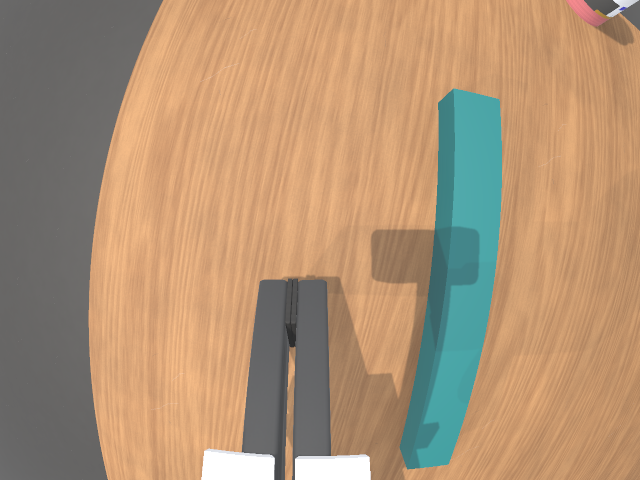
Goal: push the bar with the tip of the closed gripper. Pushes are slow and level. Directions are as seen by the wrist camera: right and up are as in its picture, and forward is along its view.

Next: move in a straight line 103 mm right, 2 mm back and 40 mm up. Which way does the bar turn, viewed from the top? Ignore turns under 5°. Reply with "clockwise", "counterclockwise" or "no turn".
clockwise

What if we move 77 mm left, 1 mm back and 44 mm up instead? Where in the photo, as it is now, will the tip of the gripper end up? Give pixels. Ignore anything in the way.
(134, 195)

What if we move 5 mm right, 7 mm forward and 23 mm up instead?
(307, 239)
